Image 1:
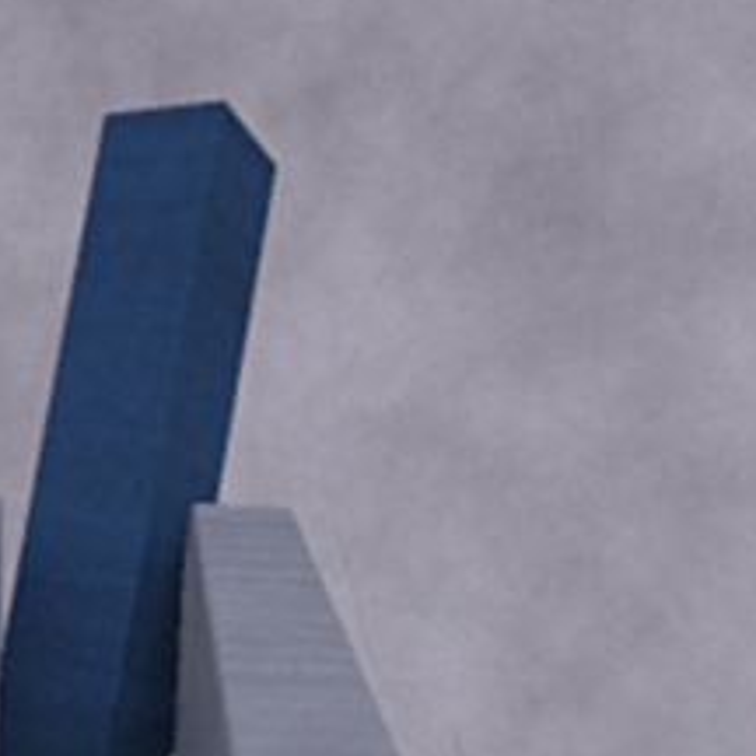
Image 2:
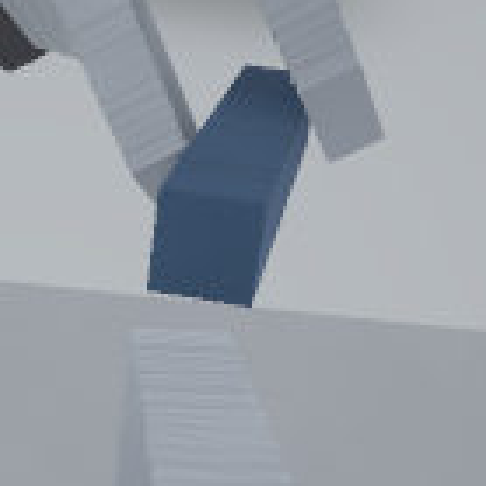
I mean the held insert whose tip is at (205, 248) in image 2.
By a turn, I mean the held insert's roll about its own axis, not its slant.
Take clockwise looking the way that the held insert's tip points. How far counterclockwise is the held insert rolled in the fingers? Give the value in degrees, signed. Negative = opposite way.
32
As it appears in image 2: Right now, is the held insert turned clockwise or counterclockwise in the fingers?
Clockwise
